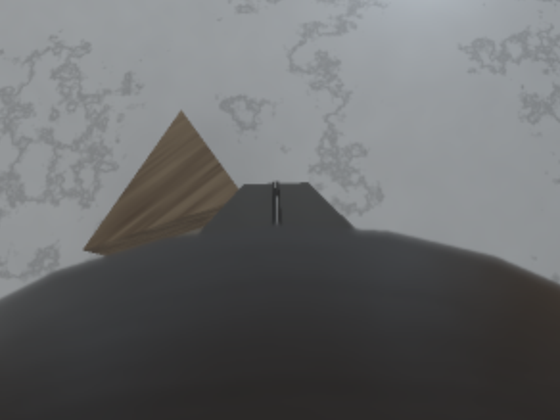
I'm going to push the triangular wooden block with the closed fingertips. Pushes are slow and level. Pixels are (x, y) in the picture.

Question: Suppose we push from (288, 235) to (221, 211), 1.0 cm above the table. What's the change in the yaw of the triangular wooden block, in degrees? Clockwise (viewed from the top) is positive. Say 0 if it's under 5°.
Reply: -18
